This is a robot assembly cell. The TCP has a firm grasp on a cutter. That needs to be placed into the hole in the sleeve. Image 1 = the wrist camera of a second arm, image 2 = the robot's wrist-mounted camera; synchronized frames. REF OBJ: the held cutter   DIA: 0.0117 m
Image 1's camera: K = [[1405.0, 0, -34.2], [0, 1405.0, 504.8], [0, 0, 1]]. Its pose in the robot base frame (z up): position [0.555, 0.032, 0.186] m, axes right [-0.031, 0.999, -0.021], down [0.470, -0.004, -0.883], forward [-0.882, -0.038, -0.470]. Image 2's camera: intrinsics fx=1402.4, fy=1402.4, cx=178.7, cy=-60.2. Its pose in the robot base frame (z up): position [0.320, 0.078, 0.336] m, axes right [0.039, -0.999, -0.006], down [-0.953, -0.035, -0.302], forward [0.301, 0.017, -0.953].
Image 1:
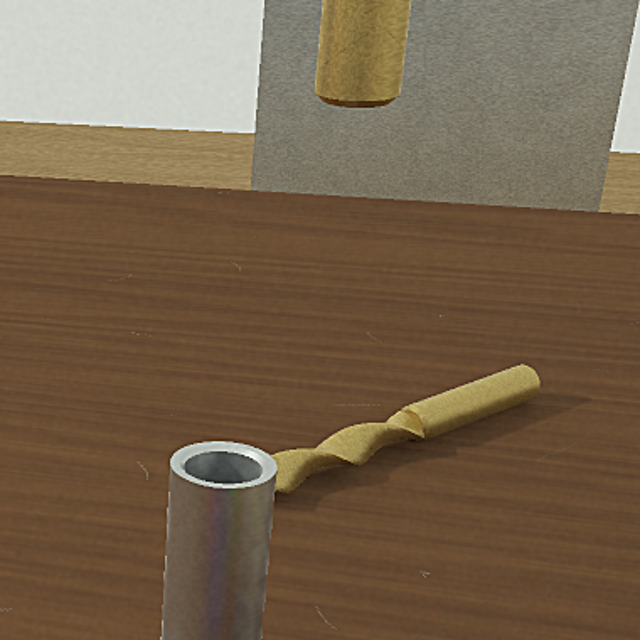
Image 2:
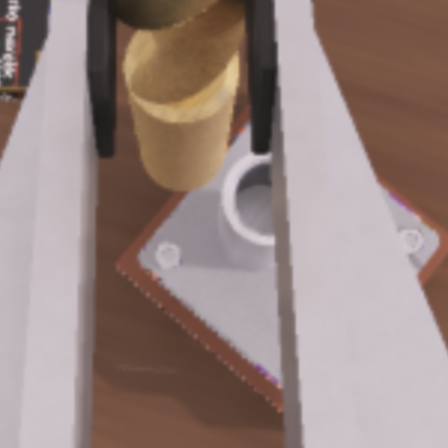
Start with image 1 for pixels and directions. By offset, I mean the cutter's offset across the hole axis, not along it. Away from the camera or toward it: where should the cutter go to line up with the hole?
Toward it
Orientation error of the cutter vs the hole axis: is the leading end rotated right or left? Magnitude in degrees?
0°
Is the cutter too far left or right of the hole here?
right
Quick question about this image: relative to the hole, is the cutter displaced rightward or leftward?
It's displaced rightward.
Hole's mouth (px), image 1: (223, 464)
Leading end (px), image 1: (356, 100)
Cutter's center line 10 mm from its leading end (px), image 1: (364, 26)
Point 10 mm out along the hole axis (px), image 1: (227, 406)
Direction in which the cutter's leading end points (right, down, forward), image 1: [0.02, 0.88, 0.47]
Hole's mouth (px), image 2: (269, 196)
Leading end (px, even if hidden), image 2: (183, 150)
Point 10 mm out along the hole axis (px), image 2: (273, 189)
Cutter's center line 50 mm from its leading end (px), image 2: (181, 74)
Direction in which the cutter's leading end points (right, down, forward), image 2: [0.01, 0.30, 0.95]
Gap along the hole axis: 56.5 mm
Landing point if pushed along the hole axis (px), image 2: (184, 200)
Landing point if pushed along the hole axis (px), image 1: (317, 460)
